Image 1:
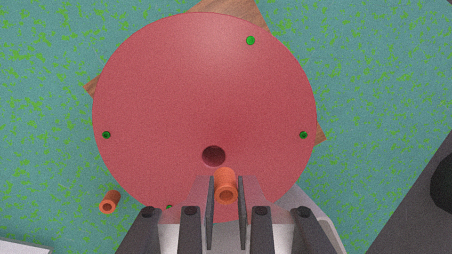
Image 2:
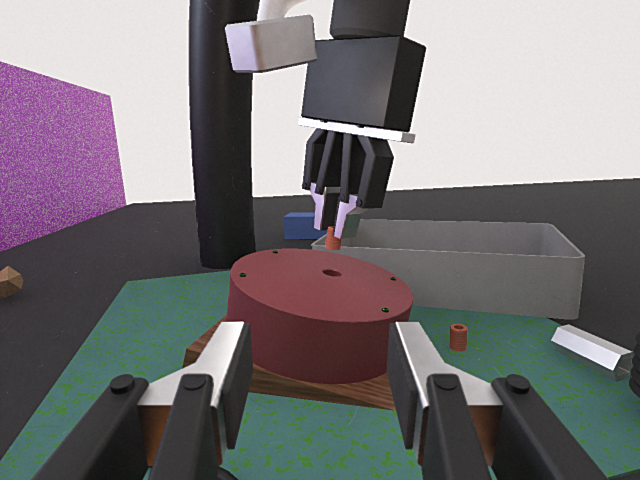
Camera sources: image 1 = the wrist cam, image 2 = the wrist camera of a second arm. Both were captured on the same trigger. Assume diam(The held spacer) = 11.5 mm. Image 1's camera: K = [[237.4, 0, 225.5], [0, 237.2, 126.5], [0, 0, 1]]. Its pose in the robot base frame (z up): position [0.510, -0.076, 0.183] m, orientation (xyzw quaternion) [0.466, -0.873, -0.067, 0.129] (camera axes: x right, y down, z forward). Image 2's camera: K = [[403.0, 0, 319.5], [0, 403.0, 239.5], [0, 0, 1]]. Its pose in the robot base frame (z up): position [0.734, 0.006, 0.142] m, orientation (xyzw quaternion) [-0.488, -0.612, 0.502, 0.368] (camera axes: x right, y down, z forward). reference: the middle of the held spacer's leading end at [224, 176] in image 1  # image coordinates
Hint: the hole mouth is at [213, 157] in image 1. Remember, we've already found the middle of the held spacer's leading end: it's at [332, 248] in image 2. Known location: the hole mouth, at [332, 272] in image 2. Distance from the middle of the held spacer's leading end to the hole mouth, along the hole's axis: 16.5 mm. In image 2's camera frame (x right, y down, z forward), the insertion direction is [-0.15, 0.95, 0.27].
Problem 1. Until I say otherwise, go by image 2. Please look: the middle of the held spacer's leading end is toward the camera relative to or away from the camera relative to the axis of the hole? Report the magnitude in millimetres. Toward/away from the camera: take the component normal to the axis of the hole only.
Away, 6.3 mm
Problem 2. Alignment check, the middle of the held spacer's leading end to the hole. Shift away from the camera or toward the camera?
Toward
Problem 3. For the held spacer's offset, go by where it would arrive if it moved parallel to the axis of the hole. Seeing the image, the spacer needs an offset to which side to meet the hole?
The right
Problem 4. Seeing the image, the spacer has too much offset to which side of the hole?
The left
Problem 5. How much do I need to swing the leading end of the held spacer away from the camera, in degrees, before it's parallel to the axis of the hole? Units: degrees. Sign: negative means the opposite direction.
6
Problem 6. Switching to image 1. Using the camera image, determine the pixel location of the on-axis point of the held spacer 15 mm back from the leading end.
[226, 194]
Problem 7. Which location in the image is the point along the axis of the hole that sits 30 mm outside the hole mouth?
[210, 186]
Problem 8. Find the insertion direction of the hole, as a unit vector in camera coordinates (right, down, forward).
[0.00, -0.34, 0.94]
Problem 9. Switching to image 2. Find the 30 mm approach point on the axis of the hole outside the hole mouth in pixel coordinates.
[338, 233]
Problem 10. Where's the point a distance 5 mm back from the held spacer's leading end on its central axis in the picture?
[333, 241]
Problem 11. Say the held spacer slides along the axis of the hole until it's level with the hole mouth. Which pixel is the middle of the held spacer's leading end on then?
[329, 269]
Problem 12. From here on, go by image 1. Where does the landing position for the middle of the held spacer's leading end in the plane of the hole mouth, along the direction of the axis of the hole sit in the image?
[224, 161]
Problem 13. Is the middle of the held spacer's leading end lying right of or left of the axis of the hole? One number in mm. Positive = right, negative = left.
6.5
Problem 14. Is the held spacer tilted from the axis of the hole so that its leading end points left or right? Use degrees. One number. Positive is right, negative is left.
-4
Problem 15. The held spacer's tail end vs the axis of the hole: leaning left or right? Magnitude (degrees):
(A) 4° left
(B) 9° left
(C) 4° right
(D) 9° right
C
